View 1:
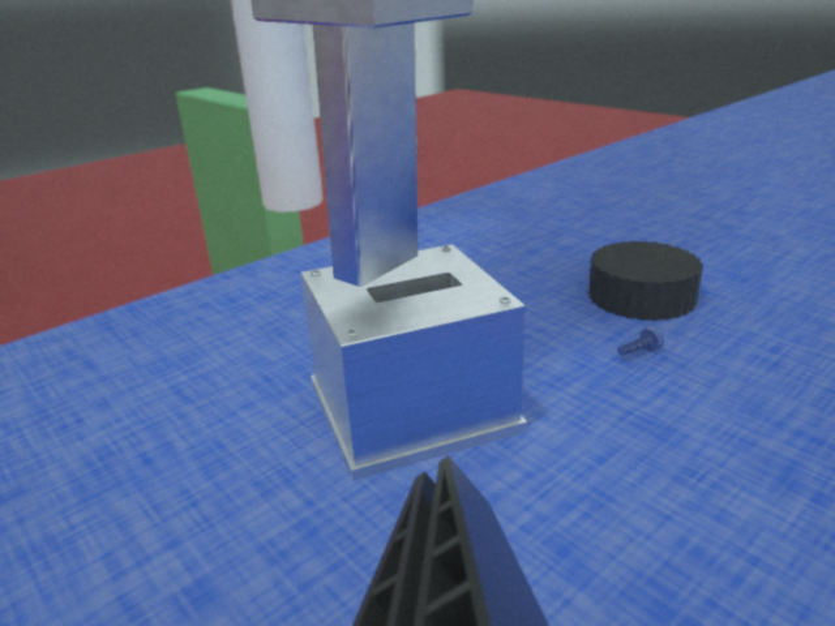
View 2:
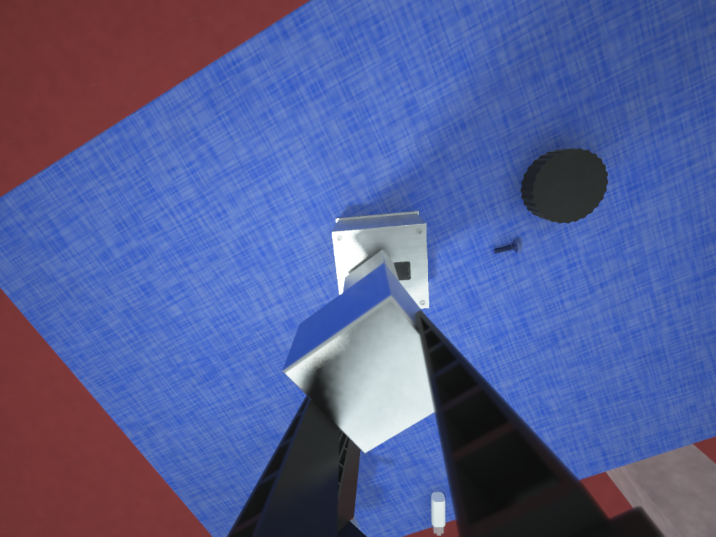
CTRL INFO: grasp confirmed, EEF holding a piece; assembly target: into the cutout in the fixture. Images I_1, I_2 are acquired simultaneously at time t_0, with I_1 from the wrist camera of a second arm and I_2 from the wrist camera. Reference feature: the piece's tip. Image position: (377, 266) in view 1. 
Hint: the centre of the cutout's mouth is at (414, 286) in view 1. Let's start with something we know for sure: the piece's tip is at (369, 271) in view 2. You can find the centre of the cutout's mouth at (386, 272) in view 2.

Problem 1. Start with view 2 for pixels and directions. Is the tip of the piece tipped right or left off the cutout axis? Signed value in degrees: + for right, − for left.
-1
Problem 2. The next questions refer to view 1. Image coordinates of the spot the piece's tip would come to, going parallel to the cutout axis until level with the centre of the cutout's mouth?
(378, 288)
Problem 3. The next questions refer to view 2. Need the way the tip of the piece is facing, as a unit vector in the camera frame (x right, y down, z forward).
[0.01, -0.32, 0.95]
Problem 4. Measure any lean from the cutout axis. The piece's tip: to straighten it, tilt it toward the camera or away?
Away, by 2°.
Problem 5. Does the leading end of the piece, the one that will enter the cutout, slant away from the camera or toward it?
toward
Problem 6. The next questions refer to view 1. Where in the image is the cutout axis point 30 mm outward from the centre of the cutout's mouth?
(410, 215)
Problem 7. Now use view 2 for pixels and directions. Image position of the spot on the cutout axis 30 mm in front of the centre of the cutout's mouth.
(388, 285)
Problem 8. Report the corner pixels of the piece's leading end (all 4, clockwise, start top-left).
(343, 278), (382, 249), (394, 264), (355, 292)
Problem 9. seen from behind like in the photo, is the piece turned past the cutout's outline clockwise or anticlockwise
anticlockwise
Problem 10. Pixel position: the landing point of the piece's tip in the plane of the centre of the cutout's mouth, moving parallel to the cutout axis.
(369, 267)
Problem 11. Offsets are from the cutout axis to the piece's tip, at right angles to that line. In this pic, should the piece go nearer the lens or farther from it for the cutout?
Farther
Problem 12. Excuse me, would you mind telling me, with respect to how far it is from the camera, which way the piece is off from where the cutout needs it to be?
Too near the camera
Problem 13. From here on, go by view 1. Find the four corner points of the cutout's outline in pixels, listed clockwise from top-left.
(364, 288), (449, 271), (464, 285), (376, 303)
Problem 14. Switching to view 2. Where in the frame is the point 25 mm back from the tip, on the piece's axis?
(369, 283)
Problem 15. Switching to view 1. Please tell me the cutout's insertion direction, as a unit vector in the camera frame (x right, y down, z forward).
[0.05, 0.89, 0.46]
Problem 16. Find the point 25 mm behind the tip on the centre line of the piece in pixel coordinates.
(374, 205)
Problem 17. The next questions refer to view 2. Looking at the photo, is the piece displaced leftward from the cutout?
Yes
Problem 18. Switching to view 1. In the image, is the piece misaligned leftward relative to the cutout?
Yes
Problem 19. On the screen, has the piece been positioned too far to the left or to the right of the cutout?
It has been positioned too far to the left.
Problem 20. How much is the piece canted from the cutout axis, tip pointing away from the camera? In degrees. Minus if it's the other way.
1
